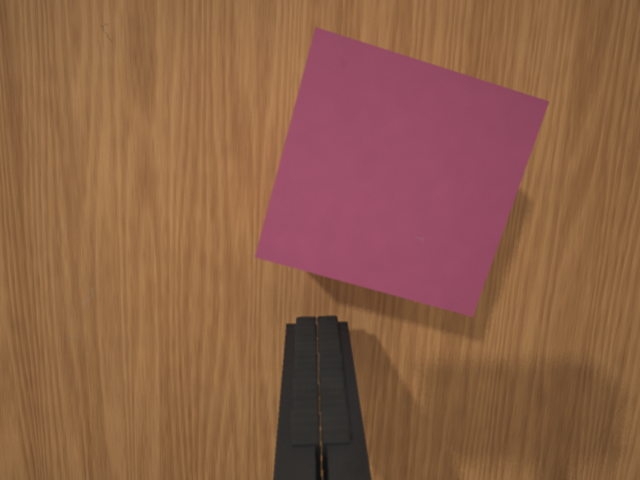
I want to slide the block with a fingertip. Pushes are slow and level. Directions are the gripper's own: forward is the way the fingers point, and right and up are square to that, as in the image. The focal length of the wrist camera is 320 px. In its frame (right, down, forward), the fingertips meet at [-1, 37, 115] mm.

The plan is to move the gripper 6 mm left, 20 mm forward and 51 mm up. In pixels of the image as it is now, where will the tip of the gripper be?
[293, 191]

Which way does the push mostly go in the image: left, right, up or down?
up

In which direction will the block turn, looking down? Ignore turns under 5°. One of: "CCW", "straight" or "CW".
CW
